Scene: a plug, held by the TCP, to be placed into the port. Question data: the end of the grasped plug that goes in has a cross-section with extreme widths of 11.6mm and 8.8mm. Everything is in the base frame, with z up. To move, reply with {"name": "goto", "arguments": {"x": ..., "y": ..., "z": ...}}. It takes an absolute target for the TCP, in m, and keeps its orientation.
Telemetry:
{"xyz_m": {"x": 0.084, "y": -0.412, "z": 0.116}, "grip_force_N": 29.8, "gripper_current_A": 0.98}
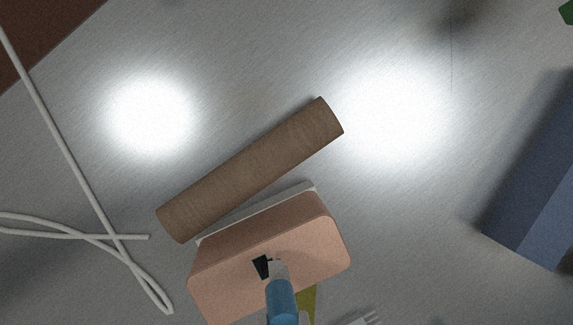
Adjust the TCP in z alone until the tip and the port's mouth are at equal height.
{"name": "goto", "arguments": {"x": 0.084, "y": -0.412, "z": 0.107}}

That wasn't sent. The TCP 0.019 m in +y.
{"name": "goto", "arguments": {"x": 0.084, "y": -0.393, "z": 0.116}}
